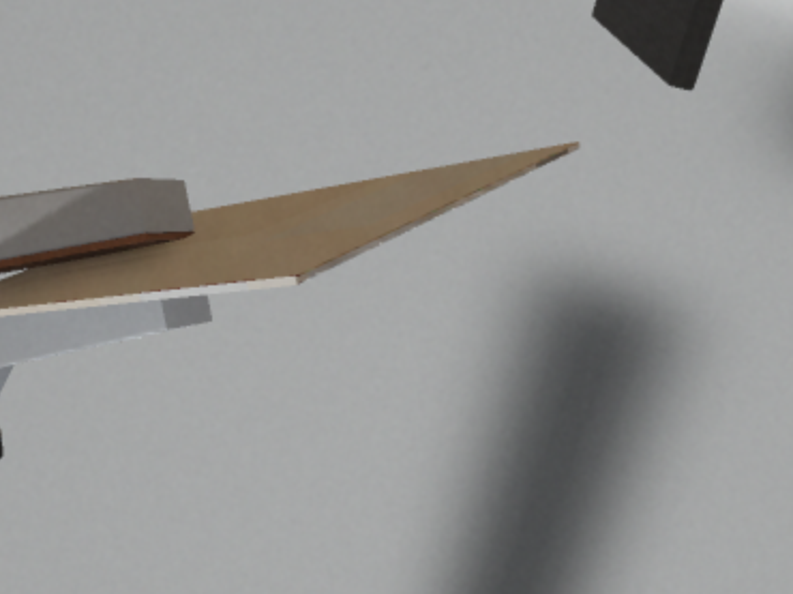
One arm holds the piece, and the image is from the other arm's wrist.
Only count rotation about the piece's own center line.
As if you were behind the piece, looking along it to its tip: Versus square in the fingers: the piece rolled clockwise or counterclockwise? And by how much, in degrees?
12.2 degrees clockwise
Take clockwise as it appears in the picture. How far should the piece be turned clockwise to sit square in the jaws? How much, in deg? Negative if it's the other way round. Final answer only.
+12.2
